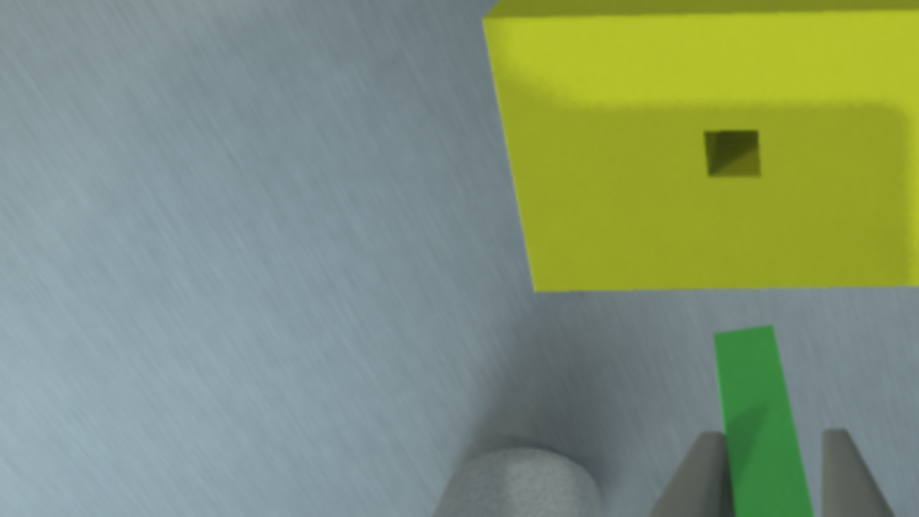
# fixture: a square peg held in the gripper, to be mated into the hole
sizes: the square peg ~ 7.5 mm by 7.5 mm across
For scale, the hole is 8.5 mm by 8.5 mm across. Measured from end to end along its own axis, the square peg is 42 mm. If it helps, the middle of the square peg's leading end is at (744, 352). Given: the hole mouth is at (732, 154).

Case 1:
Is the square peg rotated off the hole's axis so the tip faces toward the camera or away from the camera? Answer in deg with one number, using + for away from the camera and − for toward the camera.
3
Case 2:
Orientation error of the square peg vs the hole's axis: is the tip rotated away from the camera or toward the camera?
away
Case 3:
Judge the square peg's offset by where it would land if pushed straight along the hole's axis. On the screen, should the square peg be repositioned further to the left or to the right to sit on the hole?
It should be repositioned further to the left.
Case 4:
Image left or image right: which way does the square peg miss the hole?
Image right
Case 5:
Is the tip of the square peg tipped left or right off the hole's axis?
left
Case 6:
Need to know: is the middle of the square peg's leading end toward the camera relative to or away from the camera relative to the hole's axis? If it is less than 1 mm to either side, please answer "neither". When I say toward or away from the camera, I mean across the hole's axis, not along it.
away
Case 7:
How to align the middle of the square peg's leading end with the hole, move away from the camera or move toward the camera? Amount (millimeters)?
toward, 7 mm
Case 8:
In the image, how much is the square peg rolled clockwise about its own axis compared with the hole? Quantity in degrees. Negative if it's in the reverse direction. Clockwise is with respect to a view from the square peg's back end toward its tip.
0
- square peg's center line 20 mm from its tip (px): (765, 478)
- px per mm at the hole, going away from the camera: 5.5
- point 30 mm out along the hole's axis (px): (707, 274)
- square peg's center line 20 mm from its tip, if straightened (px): (727, 484)
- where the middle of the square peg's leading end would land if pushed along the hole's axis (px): (765, 197)
